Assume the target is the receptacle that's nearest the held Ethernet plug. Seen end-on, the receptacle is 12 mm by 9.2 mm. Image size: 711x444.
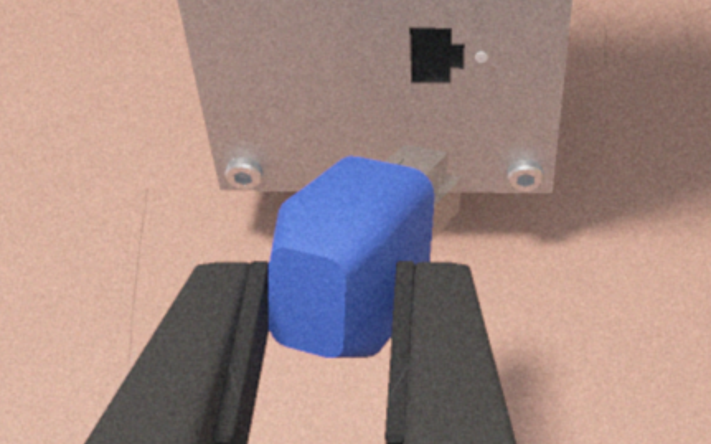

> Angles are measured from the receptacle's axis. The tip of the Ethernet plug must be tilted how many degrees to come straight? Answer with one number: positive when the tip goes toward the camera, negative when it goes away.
+23°

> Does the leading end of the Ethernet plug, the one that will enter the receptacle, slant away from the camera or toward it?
away

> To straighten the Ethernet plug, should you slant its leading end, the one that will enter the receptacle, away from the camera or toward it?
toward

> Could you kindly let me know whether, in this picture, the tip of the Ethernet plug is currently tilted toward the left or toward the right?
The tip is tilted toward the right.

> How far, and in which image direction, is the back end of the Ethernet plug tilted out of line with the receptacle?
20° to the left
